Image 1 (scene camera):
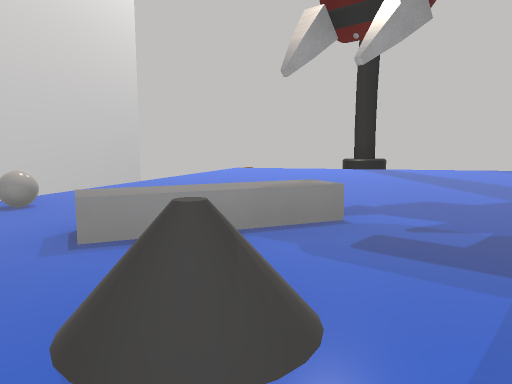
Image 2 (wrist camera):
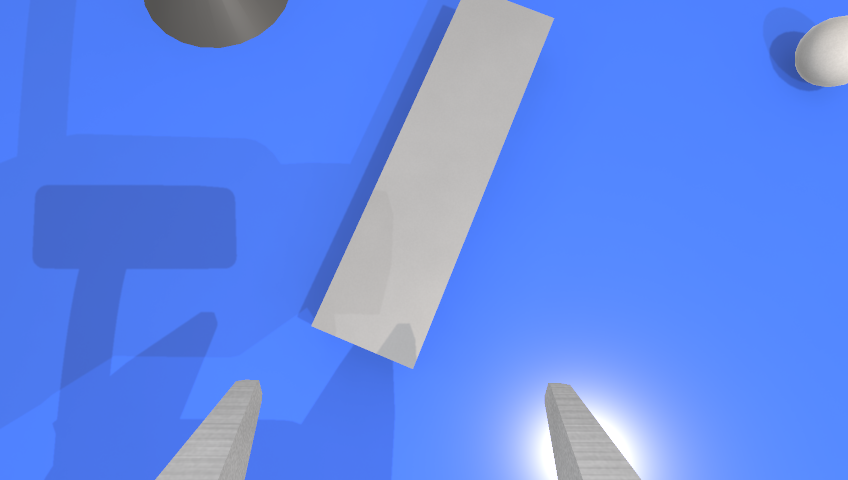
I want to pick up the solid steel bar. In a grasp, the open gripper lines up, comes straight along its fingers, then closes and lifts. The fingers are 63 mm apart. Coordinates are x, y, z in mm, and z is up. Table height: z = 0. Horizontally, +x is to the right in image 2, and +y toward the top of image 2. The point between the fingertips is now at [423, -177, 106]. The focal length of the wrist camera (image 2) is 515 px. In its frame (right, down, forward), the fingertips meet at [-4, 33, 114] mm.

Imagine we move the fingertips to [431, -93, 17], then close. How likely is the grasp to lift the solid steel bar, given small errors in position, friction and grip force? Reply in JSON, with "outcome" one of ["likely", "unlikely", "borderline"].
{"outcome": "unlikely"}

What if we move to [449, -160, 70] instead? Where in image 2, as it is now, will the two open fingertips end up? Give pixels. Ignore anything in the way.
[388, 322] and [599, 325]

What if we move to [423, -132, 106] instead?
[274, 190] and [536, 196]
